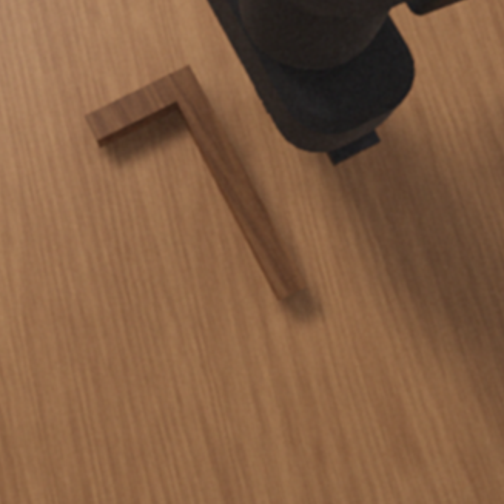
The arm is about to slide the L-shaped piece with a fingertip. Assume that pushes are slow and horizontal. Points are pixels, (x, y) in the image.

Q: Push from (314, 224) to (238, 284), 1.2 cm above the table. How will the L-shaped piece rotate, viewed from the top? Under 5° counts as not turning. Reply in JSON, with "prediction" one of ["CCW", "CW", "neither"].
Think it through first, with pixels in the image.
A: In the image, it goes mostly left.
The center of mass is at (205, 163).
The push's line passes below the center of mass.
Pushing left, below the center of mass, turns it clockwise.
Answer: {"prediction": "CW"}
